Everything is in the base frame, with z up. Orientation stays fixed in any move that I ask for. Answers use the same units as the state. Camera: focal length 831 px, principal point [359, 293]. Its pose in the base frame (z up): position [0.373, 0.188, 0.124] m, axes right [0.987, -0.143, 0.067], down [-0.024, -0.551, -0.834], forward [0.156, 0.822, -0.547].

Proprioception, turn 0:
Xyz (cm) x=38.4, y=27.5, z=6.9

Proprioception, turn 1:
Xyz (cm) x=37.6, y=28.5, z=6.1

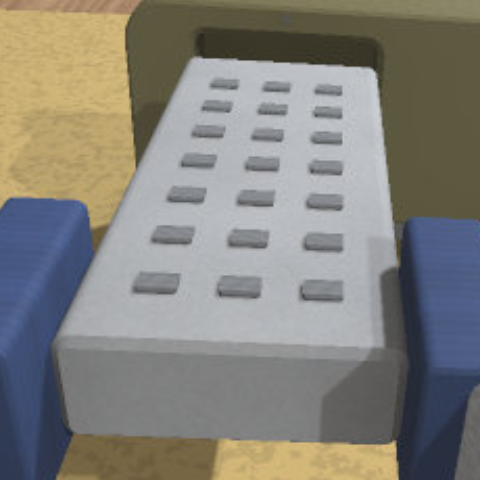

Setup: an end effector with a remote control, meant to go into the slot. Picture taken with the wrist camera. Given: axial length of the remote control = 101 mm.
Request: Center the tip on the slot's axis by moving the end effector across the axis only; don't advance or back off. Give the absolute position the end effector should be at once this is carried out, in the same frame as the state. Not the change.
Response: x=37.6, y=28.5, z=6.1
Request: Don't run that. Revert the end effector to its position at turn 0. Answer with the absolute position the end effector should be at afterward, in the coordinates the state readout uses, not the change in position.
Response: x=38.4, y=27.5, z=6.9
